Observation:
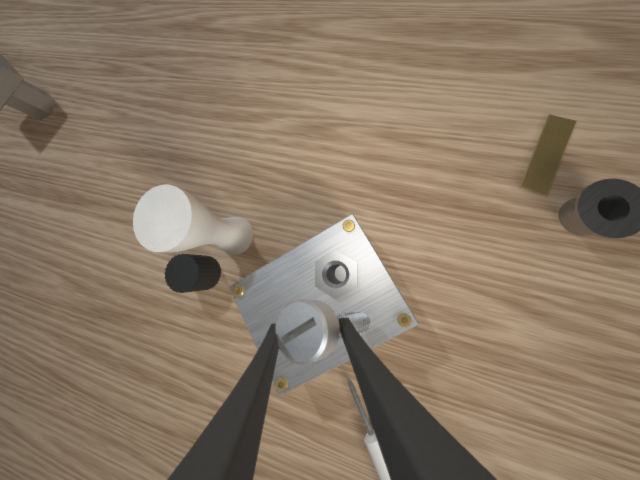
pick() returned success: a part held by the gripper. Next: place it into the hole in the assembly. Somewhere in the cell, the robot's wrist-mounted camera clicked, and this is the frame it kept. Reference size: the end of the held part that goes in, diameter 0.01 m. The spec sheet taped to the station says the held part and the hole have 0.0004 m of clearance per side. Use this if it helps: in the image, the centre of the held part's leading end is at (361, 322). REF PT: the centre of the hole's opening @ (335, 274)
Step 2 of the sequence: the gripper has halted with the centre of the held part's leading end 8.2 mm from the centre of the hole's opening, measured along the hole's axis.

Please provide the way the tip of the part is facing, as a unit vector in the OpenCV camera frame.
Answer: [0.48, 0.22, 0.85]

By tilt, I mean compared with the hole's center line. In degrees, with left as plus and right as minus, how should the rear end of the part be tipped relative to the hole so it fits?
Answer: -17°

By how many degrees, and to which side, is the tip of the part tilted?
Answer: 17° to the right

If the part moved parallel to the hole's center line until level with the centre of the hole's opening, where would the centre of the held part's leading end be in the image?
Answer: (362, 319)

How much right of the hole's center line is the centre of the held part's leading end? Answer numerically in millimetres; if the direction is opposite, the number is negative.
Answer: 13.7

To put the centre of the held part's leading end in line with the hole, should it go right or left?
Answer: Left

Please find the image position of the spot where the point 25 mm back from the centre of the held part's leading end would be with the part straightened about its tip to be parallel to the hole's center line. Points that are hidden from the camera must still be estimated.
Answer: (358, 335)

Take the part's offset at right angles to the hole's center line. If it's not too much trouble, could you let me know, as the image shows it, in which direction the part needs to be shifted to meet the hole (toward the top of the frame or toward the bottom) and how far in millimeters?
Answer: Toward the top of the frame, 23.0 mm

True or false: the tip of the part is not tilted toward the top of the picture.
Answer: True

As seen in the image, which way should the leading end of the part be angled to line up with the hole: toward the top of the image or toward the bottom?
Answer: top
